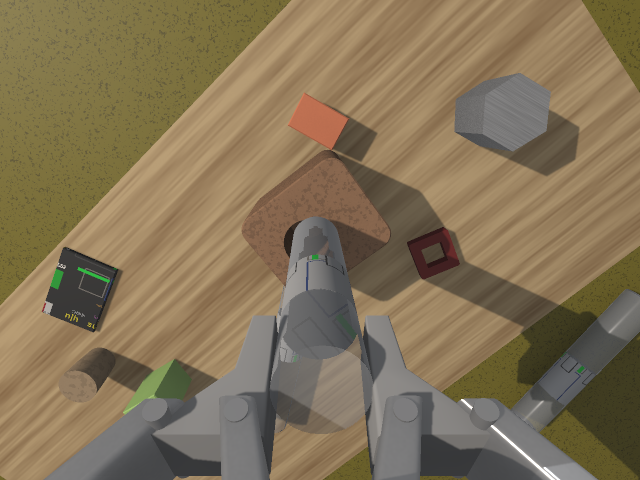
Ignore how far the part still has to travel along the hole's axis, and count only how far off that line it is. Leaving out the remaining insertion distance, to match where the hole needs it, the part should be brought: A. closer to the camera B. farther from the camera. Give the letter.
B
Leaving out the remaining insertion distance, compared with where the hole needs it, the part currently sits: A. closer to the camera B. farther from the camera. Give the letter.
A
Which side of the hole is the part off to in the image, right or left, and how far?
Right, 4 mm
